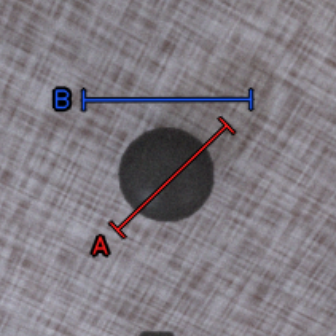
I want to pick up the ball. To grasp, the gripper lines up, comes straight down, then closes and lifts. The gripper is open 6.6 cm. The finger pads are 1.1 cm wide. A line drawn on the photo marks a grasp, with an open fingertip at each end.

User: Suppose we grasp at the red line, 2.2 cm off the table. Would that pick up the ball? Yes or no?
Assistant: Yes
